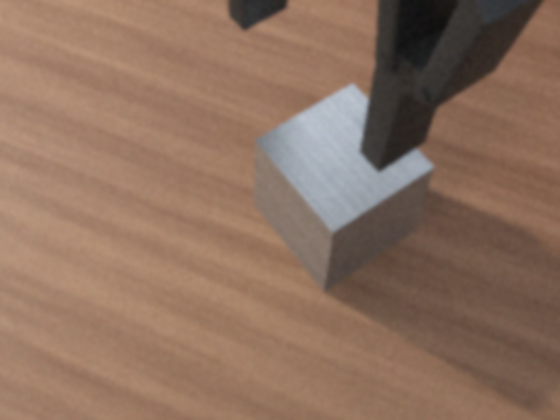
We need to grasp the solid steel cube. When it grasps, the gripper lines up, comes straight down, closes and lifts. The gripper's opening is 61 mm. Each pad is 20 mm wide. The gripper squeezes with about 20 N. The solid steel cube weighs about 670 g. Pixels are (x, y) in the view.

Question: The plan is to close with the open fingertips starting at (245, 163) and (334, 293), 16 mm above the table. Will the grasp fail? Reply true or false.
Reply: false
